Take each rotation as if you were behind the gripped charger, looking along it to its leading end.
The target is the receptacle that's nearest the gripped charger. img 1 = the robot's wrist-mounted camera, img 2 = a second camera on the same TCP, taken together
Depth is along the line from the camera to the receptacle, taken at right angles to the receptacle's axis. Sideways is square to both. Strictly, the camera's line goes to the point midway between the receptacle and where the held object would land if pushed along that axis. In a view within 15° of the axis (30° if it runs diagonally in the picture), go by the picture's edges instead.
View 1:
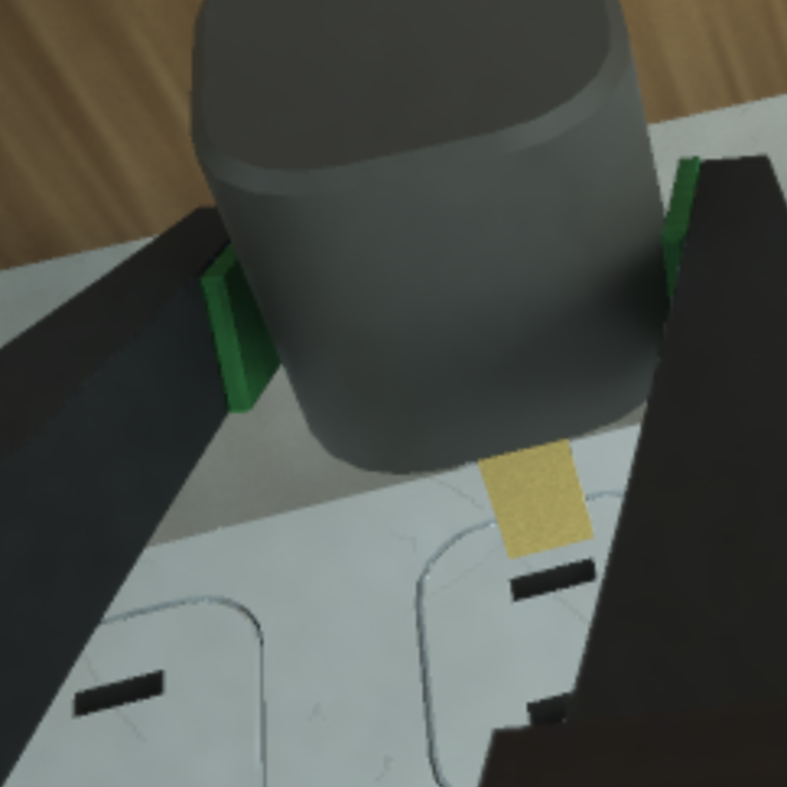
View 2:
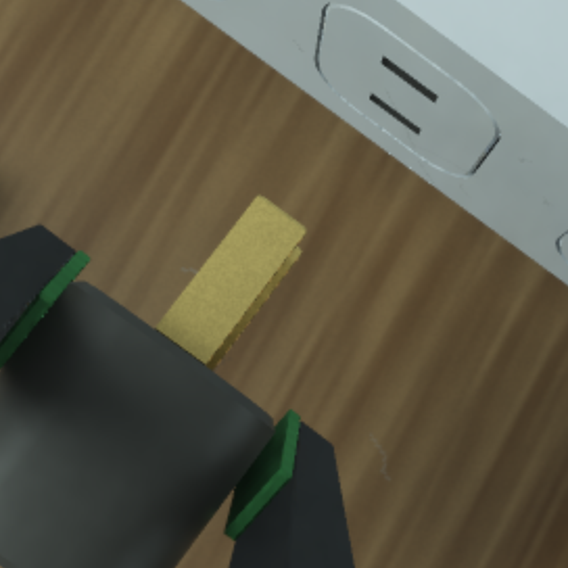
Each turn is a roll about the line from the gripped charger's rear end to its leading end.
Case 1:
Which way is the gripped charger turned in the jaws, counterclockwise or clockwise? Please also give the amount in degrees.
11 degrees counterclockwise
